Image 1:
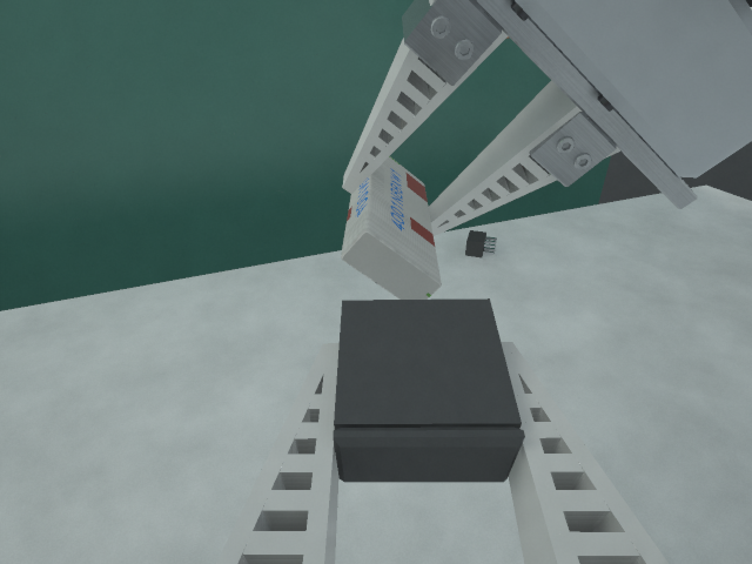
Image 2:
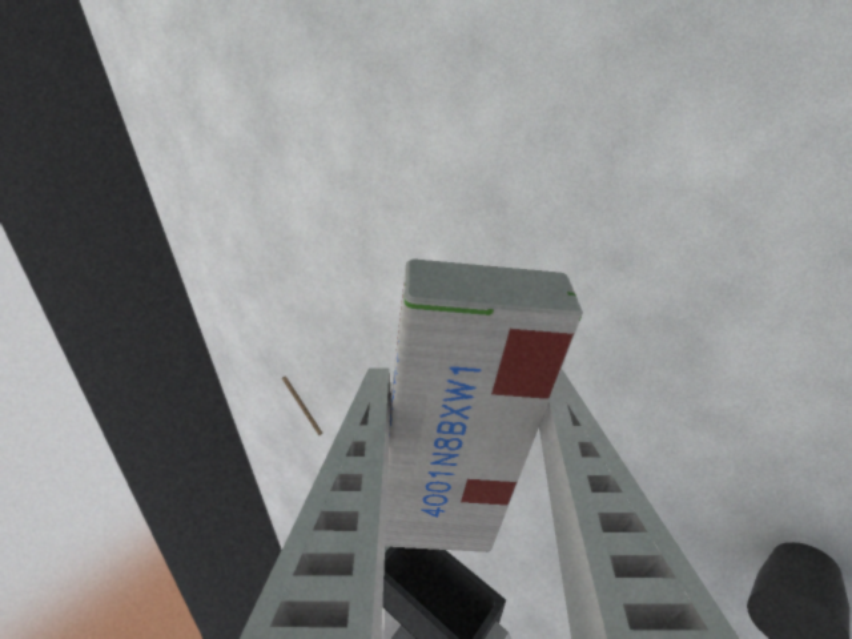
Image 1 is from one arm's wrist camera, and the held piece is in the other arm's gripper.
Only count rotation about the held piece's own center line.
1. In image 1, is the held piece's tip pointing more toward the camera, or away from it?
Toward
